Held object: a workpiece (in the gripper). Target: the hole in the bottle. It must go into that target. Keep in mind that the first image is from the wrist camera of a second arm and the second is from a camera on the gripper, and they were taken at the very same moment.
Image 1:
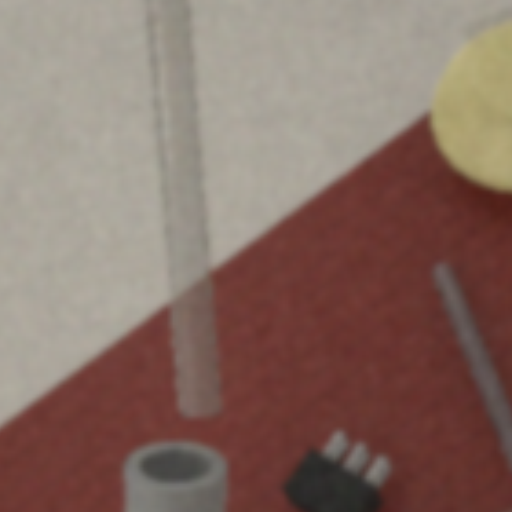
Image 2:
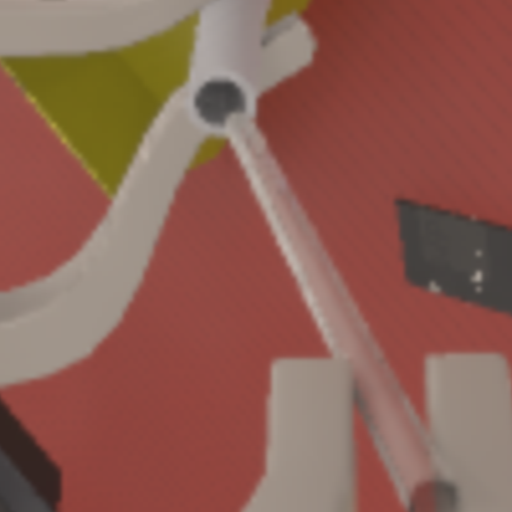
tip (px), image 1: (200,412)
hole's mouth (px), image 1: (175,465)
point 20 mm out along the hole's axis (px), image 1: (173,277)
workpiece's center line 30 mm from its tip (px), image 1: (175,99)
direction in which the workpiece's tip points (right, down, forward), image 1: [0.09, 0.95, 0.29]
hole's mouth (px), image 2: (220,102)
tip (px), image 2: (239,125)
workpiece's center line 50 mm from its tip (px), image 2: (288,221)
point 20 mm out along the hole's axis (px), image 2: (213,160)
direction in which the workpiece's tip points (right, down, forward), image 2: [-0.18, -0.26, 0.95]
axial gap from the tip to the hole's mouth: 5 mm
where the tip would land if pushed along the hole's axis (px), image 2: (241,111)
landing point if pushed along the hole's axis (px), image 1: (200,456)
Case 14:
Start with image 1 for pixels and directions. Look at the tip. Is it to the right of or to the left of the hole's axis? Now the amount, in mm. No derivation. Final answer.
right, 3 mm
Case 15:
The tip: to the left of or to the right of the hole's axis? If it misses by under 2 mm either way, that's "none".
right
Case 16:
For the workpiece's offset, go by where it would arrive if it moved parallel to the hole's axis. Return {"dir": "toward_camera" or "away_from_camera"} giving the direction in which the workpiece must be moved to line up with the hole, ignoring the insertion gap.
{"dir": "toward_camera"}
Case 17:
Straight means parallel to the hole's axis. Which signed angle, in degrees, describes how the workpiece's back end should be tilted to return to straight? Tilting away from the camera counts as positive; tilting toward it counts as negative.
-13°
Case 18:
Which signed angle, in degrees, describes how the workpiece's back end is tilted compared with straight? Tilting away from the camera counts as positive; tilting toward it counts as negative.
+13°
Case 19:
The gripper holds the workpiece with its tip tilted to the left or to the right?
The tip is tilted to the right.
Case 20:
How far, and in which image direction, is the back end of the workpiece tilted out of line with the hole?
5° to the left
